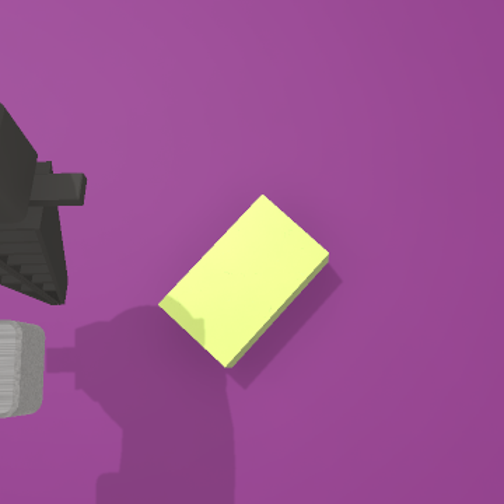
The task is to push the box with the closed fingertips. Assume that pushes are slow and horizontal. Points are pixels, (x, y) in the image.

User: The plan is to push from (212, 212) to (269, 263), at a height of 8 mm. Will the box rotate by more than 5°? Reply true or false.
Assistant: true
